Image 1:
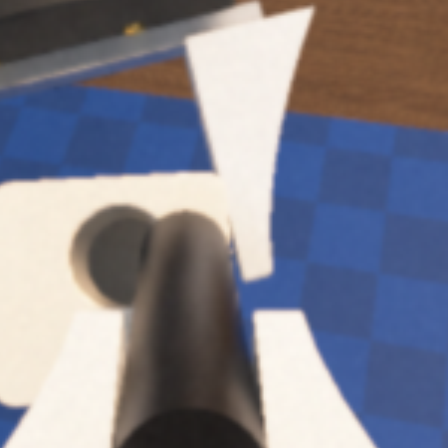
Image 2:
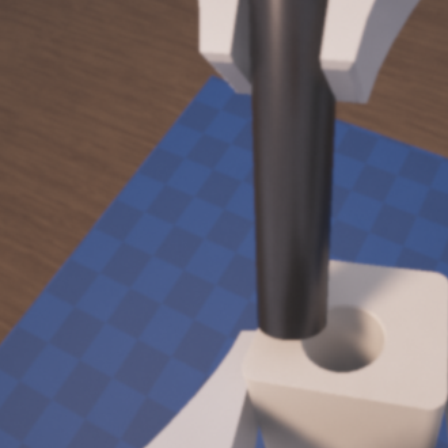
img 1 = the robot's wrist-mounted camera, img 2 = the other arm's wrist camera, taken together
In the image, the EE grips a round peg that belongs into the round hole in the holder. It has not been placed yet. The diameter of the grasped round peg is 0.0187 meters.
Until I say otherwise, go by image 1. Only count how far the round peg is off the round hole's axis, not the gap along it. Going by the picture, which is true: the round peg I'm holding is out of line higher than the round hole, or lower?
higher

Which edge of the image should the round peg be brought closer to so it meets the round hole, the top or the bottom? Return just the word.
bottom

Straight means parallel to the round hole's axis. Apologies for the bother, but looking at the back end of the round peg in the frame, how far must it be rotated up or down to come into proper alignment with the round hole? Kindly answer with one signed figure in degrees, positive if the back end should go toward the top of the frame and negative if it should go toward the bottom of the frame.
+18.8°

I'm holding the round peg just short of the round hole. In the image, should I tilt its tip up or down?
Down

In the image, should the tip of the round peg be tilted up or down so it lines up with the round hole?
down

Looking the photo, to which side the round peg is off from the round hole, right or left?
Right

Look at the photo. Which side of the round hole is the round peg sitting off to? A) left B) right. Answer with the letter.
B

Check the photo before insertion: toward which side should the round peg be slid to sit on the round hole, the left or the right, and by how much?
The left, 14.0 mm
